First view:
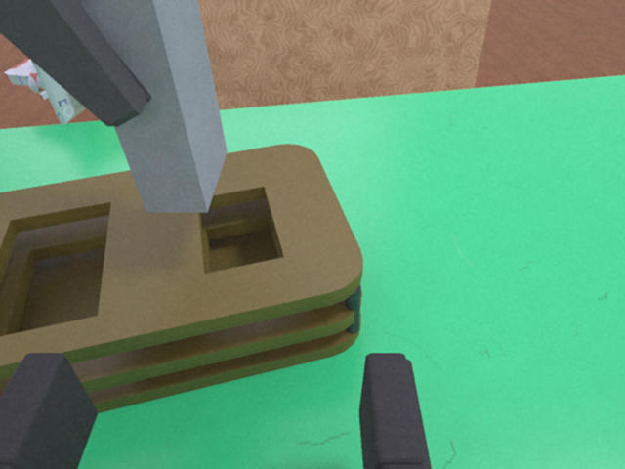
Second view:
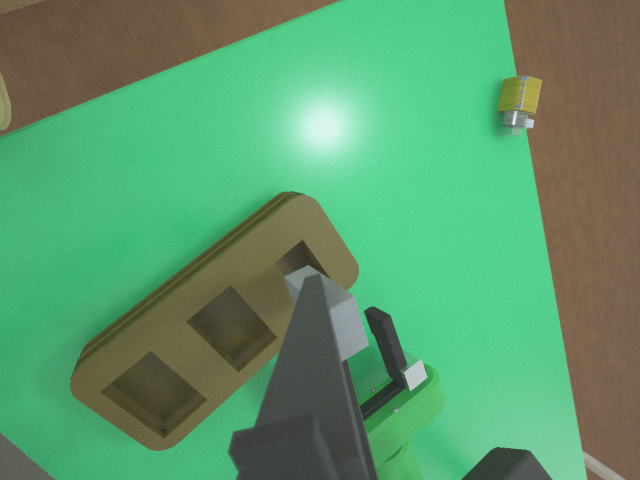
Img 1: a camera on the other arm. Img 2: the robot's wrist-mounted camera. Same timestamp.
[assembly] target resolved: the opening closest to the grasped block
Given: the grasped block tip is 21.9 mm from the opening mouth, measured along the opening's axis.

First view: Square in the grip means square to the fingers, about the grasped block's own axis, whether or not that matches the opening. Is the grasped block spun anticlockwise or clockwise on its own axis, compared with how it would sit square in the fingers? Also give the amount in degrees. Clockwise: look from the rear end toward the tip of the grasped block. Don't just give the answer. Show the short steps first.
Across its tip, its midline runs from [162, 180] to [218, 180]
Square in the fingers, that would run from [162, 180] to [218, 180]
So it's rolled about 0°
So: 0°
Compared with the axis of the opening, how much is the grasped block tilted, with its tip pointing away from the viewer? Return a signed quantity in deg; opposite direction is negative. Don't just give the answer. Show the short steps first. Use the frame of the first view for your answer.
If it were straight, the grasped block would be seen about 56° from end-on
It's seen about 56° from end-on
Its rear end leans 56 - 56 = 0°
So: 0
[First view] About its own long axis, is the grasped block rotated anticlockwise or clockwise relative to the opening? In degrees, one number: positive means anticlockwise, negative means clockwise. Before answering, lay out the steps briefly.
Across its tip, its midline runs from [162, 180] to [218, 180]
Matched to the opening, that would run from [160, 185] to [218, 175]
So it's rolled about 16° clockwise
So: -16
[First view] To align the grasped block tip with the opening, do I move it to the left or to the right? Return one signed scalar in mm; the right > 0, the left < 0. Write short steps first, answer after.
Tip at [190, 180], opening at [237, 225]
Gap along the axis ≈ 21.9 mm
Pushed straight in, it lands at [204, 232]
Its miss has a component of 33.1 px to the left
Scale that way ≈ 2.95 px/mm
Offset = 33.1 / 2.95 = 11.2 mm
So: +11.2
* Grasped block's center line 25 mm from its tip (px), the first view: [169, 107]
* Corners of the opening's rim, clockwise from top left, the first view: [196, 198], [264, 186], [284, 257], [204, 273]
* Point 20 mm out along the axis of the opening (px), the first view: [227, 179]
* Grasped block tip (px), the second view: [303, 291]
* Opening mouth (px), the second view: [303, 271]
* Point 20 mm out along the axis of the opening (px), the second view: [315, 279]
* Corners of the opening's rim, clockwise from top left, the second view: [274, 262], [302, 239], [330, 278], [304, 301]
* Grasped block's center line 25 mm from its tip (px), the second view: [319, 305]
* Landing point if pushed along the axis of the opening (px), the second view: [291, 281]
